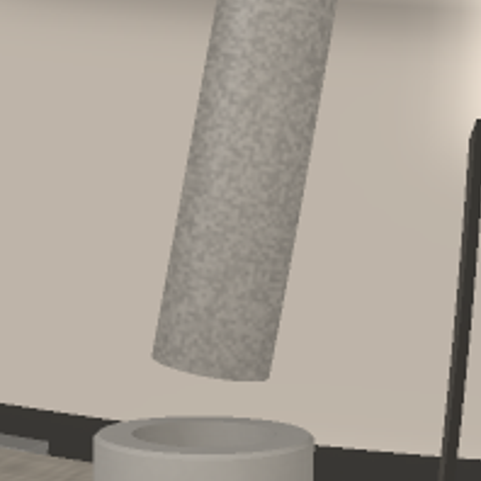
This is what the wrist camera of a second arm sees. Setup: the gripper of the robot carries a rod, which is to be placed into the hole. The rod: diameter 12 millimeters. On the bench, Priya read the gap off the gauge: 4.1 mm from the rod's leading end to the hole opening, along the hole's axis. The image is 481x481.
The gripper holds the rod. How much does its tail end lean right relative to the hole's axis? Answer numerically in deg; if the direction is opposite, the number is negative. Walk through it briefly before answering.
Tip at [210, 366]
30 mm back along its center line: [264, 72]
If it were straight, that would be at [212, 69]
The difference has a component of 51.2 px right
At about 9.94 px/mm, that's 51.2 / 9.94 = 5.2 mm
Its tail end leans asin(5.2 / 30) = 10° that way, so its tip points left
Answer: 10
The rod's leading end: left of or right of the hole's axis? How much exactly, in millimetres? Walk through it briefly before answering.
Tip at [210, 366], hole at [204, 433]
Gap along the axis ≈ 4.1 mm
Pushed straight in, it lands at [210, 406]
Its miss has a component of 5.9 px right
Scale that way ≈ 10.66 px/mm
Offset = 5.9 / 10.66 = 0.6 mm
Answer: Right, 0.6 mm
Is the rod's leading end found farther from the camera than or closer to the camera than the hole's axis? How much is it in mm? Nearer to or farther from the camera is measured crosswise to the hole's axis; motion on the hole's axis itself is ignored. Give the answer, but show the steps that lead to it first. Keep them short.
Tip at [210, 366], hole at [204, 433]
Gap along the axis ≈ 4.1 mm
Pushed straight in, it lands at [210, 406]
Its miss has a component of 26.9 px farther from the camera
Scale that way ≈ 1.78 px/mm
Offset = 26.9 / 1.78 = 15.1 mm
Answer: Farther, 15.1 mm
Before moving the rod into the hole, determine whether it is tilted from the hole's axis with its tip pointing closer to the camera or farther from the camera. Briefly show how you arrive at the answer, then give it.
If it were straight, the rod would be seen about 83° from end-on
It's seen about 80° from end-on
Its tail end leans 83 - 80 = 3° closer to the camera, so its tip points farther from the camera
Answer: Farther
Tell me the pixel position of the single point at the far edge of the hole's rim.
[204, 421]
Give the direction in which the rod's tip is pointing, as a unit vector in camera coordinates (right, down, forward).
[-0.18, 0.98, -0.08]
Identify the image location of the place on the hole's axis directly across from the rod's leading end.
[204, 388]
